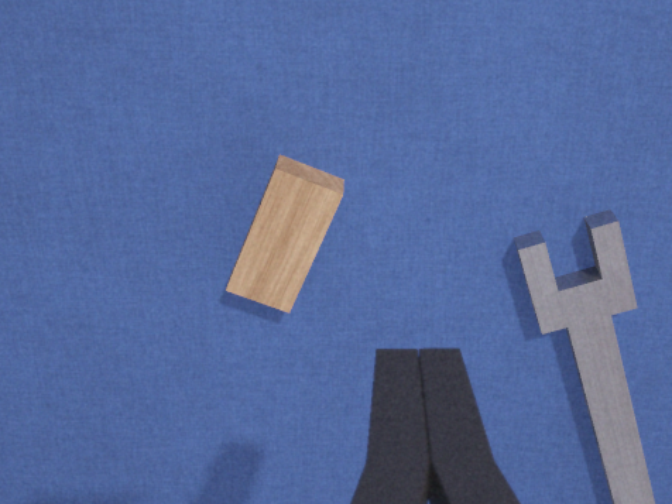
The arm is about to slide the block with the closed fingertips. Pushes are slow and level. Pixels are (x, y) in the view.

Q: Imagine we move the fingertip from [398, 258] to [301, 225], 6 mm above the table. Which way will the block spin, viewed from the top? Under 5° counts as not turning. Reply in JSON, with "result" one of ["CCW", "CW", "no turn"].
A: {"result": "CCW"}
